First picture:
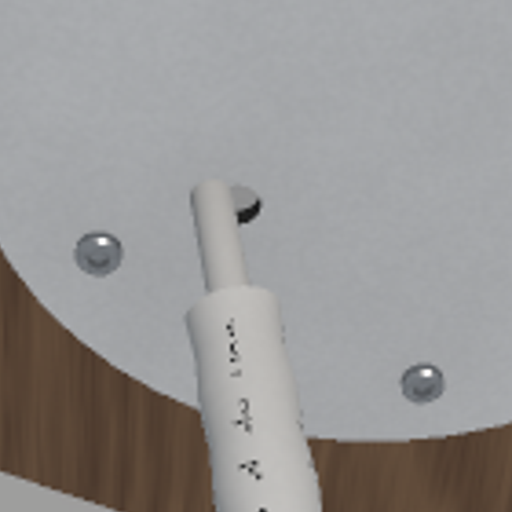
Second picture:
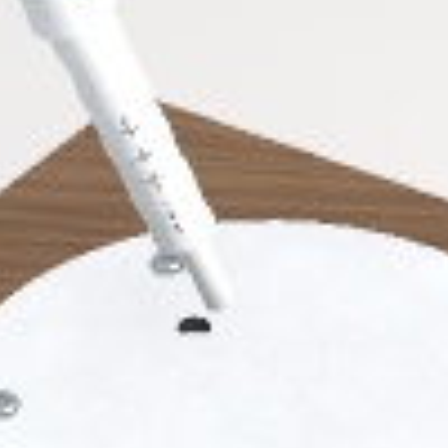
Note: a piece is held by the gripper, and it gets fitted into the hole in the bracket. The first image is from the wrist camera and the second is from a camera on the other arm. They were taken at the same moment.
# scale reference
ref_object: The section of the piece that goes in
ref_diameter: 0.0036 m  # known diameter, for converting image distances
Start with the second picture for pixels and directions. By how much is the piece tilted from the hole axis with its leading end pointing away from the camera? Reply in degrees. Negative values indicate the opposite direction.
7
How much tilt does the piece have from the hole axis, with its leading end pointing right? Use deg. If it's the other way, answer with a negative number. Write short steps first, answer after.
Leading end at (219, 301)
30 mm back along its center line: (128, 120)
If it were straight, that would be at (218, 89)
The difference has a component of 89.5 px left
At about 8.82 px/mm, that's 89.5 / 8.82 = 10.1 mm
Its back end leans asin(10.1 / 30) = 20° that way, so its leading end points right
Final answer: 20
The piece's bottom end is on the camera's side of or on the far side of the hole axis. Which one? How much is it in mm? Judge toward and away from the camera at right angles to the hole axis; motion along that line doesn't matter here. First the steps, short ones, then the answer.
The second picture: leading end at (219, 301), hole at (194, 326)
The first picture: leading end at (210, 192), hole at (237, 204)
Let g be the gap along the axis, d the offset away from the second picture's camera, and s the offset to the right in the second picture
s ≈ 3.1 mm
In the second picture it looks 3.0 mm out along the axis: 0.8 g + 0.6 d = 3.0
In the first picture it looks -2.3 mm across the axis (right is positive): -1.0 d - 0.08 s = -2.3
Solving: g = 2.2 mm, d = 2.1 mm
Final answer: 2.1 mm to the far side
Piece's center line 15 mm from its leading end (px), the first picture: (238, 343)
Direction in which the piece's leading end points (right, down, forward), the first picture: [-0.20, -0.75, 0.63]
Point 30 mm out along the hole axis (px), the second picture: (190, 116)
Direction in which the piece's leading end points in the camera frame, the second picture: [0.40, 0.68, 0.61]
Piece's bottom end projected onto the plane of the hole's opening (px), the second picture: (220, 316)
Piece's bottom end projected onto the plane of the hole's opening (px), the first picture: (210, 177)
